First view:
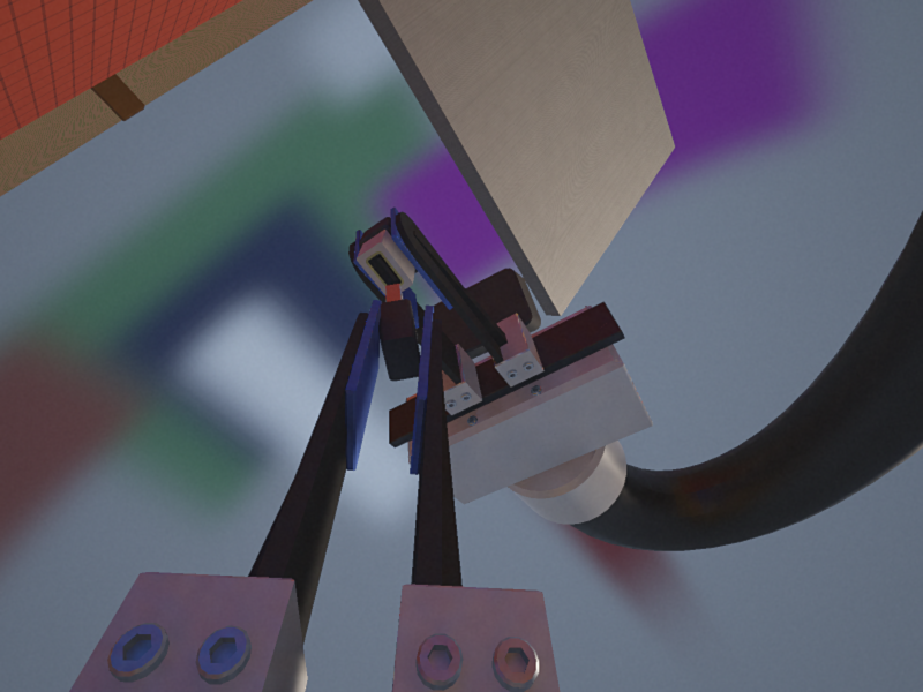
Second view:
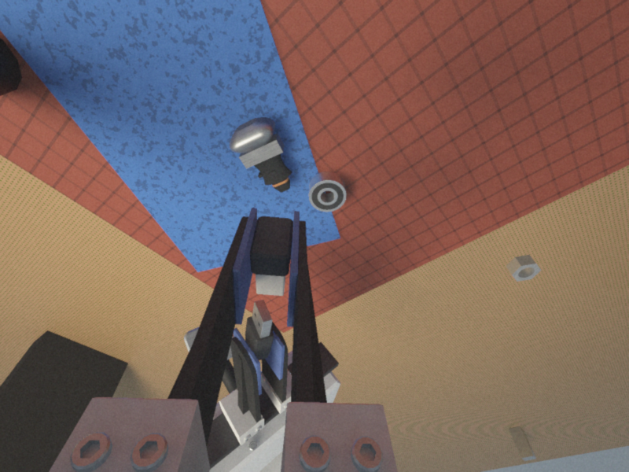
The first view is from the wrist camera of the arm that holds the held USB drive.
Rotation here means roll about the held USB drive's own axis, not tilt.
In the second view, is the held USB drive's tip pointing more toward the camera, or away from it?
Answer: Toward

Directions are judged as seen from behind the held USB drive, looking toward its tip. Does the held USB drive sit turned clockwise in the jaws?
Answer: No
